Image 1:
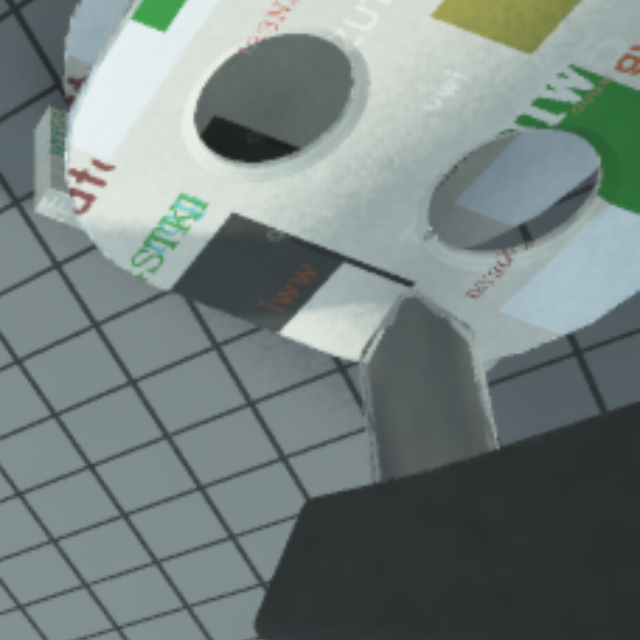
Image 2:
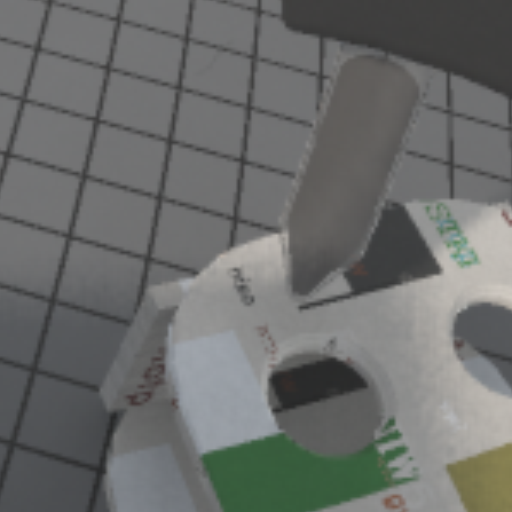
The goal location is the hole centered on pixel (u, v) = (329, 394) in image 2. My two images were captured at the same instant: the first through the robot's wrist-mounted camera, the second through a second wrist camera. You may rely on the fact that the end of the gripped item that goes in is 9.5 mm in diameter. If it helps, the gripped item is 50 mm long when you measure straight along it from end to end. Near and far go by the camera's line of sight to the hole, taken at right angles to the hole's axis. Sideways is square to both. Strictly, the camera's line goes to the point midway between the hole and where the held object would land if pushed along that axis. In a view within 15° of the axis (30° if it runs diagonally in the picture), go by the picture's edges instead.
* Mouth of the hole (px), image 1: (515, 201)
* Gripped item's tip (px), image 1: (409, 299)
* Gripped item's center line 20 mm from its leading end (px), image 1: (429, 434)
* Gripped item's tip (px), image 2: (298, 294)
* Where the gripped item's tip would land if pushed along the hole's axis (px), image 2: (294, 301)
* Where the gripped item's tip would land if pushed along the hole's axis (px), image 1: (407, 293)

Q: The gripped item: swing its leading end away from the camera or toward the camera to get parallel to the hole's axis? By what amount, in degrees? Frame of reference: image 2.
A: Away, 4°

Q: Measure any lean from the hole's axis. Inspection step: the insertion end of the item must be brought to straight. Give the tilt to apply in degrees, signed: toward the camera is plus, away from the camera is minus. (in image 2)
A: -4°

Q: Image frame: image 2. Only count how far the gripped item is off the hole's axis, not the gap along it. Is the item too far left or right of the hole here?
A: left

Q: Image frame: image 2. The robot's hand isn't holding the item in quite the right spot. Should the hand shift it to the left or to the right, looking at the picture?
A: It should shift it to the right.

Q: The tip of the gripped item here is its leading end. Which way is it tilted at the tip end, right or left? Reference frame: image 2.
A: right

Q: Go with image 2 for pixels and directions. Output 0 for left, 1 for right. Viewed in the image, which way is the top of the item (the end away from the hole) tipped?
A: 0

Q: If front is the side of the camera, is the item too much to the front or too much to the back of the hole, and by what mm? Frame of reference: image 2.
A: Too much to the back, 7.9 mm.

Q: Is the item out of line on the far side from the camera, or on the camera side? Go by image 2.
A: On the far side from the camera, 7.9 mm.
